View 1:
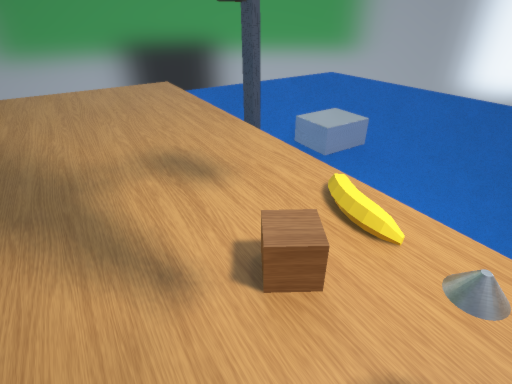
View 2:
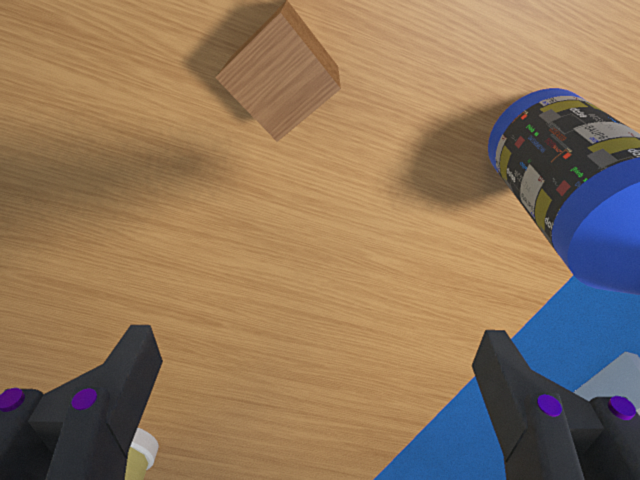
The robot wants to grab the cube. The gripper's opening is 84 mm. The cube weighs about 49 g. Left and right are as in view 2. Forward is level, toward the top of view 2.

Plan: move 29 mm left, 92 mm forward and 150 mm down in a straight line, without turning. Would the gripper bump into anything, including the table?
No.
